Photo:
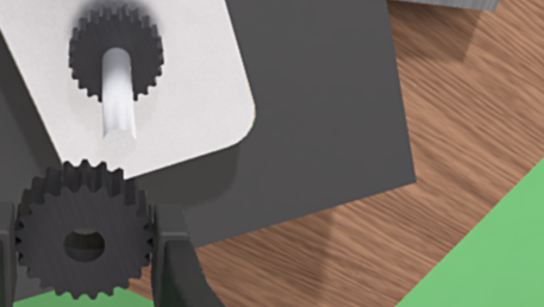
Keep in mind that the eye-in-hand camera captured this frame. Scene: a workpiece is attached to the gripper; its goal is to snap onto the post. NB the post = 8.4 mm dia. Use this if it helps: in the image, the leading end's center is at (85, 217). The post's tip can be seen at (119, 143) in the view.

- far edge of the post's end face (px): (119, 158)
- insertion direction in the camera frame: [-0.04, -0.59, 0.81]
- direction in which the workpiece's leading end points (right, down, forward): [-0.04, -0.59, 0.81]
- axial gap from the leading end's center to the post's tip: 35.6 mm
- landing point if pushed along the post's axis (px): (87, 138)
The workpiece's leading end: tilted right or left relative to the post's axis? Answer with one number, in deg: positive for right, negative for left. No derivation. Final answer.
0
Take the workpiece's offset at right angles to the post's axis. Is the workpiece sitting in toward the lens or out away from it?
in
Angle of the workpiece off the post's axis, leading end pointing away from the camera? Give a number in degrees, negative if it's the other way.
0
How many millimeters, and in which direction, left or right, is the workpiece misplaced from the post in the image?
8.0 mm, left
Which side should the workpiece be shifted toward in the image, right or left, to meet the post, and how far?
Right, 8.0 mm
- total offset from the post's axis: 8.2 mm
